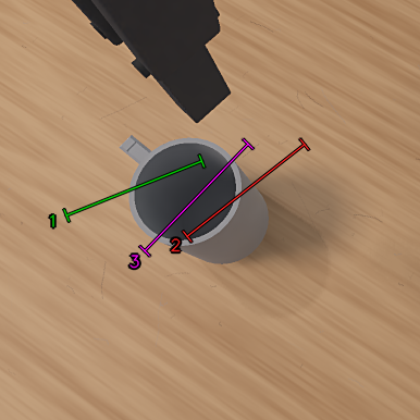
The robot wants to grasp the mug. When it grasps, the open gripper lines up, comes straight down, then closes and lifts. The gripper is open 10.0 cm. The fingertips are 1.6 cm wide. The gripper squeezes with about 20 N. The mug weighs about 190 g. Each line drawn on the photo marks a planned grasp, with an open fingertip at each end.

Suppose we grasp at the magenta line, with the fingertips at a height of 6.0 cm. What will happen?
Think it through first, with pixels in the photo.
Open fingertips: (144, 250) and (248, 144)
Way in: clear.
The fingers overlap it by 2.5 cm from their tips.
Width at the pads: 7.0 cm
Once gripped, the pads press on it head-on.
Weight: about 190 g
Center of mass: (203, 203), 0.4 cm horizontally from the middle of where it's gripped
The pads can hold that.
Answer: It's held firmly, and lifts cleanly.
